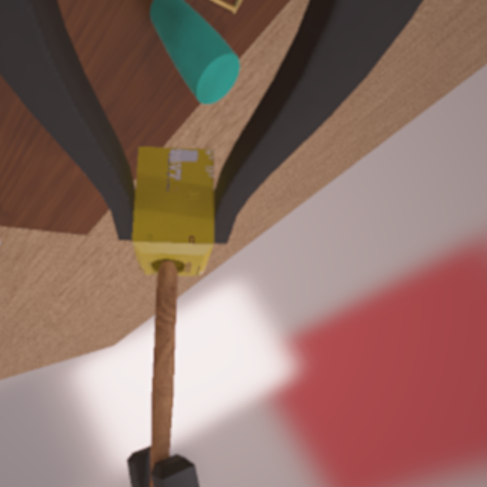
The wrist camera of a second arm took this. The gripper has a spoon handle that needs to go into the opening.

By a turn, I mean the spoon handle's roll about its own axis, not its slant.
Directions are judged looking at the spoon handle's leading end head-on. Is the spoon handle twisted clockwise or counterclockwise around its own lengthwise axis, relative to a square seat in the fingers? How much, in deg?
clockwise, 22°

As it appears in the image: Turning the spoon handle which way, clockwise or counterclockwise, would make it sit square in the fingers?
clockwise

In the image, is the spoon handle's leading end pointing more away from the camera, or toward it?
away

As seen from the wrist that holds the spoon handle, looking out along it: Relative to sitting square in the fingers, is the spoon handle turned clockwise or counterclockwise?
counterclockwise
